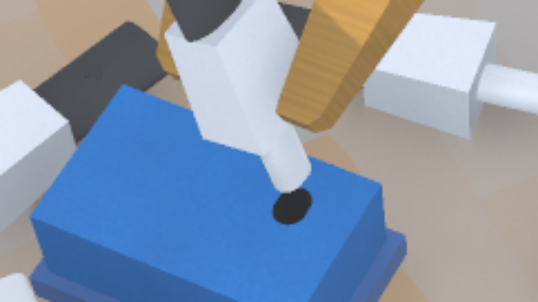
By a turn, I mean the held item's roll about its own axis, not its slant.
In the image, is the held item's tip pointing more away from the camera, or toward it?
Away

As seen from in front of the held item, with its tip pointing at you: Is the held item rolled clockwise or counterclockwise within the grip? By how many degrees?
Counterclockwise, 7°
